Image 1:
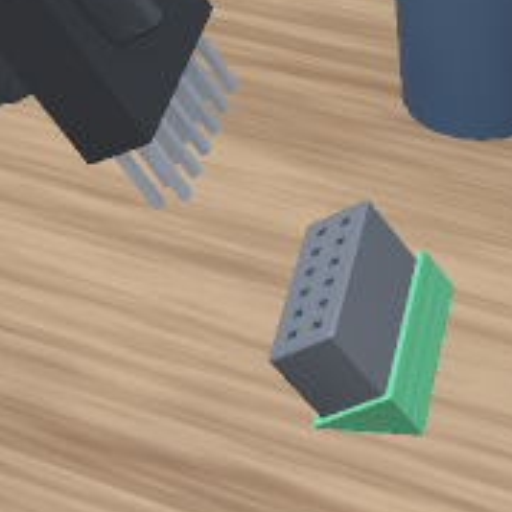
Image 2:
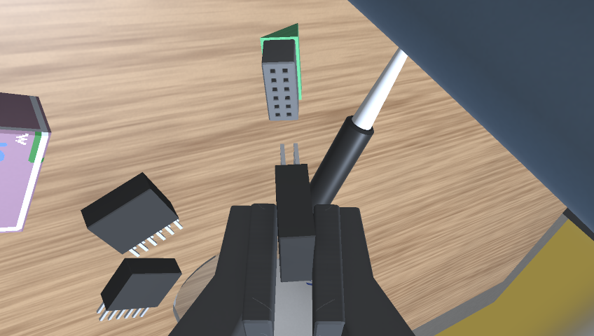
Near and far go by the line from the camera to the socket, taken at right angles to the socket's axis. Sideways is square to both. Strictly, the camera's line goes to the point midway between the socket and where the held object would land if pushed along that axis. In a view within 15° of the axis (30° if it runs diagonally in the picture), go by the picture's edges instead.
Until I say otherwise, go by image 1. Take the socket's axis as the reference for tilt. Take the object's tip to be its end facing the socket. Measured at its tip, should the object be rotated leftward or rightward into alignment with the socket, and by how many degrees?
Rightward, 4°
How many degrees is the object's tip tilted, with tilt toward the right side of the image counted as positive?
-4°
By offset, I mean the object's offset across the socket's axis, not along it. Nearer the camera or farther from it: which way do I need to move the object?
Farther from it.
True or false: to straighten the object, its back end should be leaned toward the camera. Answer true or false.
false
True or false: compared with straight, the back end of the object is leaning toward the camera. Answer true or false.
true
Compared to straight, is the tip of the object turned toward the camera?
No
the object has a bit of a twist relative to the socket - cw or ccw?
cw
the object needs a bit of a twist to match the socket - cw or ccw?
ccw
